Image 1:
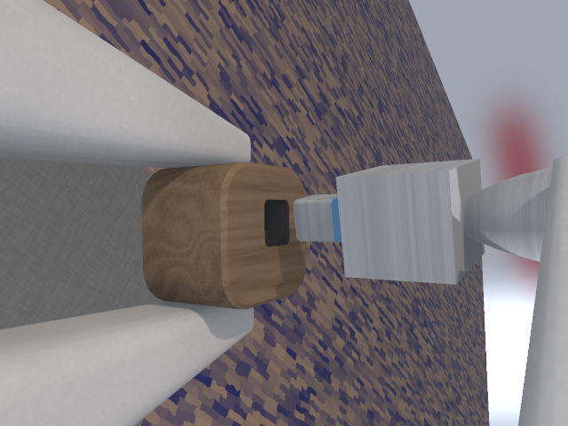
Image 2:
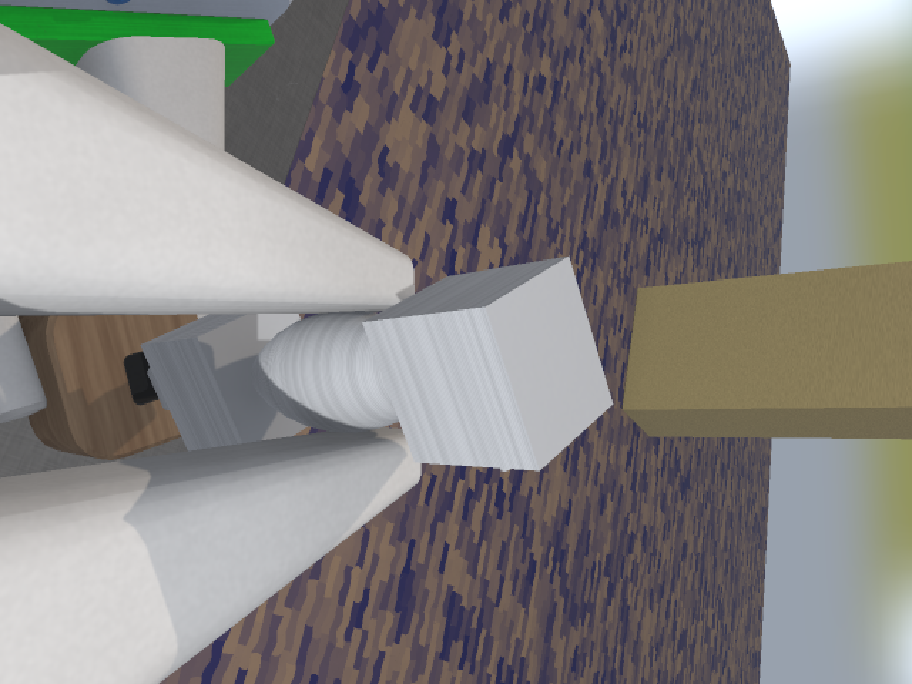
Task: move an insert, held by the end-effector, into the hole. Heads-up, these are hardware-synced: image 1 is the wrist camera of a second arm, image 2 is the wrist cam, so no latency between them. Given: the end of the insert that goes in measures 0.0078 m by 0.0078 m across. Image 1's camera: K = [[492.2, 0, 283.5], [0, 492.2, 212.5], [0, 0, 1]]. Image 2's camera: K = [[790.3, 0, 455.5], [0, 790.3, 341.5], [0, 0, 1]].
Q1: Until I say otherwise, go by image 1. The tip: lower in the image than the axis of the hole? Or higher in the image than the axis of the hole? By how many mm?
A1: Higher, 1.0 mm
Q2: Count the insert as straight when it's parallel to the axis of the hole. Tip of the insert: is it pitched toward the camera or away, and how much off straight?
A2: Away, 2°
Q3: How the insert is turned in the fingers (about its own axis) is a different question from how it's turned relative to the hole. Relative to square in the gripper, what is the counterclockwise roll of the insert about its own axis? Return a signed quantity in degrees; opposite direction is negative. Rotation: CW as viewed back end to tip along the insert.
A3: 21
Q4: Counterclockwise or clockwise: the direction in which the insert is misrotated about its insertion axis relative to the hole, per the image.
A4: counterclockwise
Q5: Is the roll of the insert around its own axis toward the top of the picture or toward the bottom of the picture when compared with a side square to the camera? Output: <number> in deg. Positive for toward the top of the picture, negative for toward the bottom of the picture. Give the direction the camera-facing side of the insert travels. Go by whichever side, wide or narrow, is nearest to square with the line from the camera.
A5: -10
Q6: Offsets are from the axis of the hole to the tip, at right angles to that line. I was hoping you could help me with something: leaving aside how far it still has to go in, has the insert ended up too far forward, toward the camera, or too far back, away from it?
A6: back
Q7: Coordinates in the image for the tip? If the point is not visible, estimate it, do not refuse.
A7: (305, 217)
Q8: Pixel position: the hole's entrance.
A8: (277, 222)
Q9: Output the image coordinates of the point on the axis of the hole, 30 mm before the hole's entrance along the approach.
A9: (434, 222)
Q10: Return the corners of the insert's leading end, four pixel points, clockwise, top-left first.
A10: (291, 200), (313, 194), (317, 233), (296, 242)
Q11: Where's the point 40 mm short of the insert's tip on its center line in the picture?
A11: (541, 215)
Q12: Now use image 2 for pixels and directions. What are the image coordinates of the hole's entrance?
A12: (152, 374)
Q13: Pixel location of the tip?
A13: (174, 381)
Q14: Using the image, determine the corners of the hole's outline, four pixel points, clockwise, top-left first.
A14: (123, 357), (169, 345), (180, 391), (135, 405)
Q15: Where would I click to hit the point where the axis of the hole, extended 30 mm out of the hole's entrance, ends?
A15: (246, 376)
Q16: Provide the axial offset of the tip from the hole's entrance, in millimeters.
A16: 5.4 mm
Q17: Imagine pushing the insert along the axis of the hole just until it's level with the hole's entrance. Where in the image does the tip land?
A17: (159, 380)
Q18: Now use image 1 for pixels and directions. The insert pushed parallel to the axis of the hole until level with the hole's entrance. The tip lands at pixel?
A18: (280, 217)
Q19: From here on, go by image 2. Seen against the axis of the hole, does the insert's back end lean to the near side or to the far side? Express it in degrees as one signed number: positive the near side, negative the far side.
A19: 1
